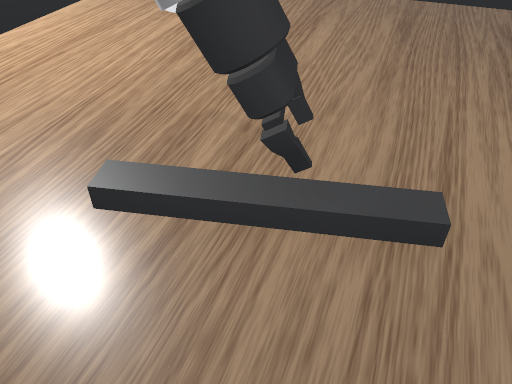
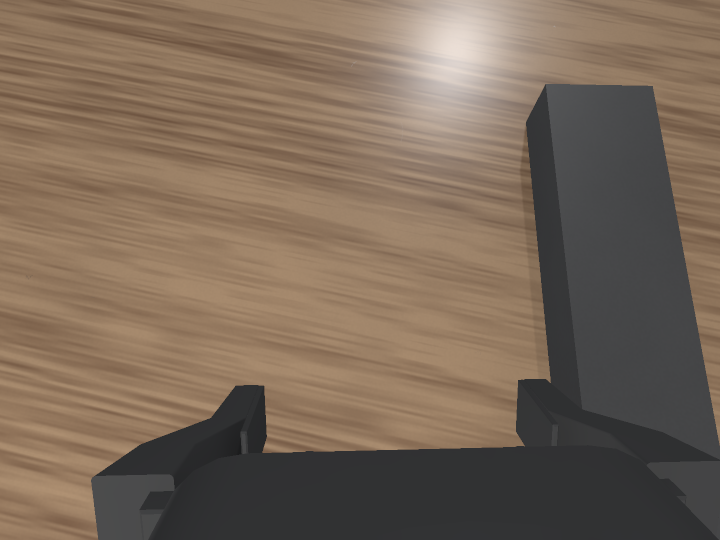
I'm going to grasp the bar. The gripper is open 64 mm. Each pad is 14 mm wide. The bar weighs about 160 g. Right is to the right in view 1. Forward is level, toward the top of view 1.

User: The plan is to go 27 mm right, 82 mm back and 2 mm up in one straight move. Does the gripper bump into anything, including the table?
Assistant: Yes.
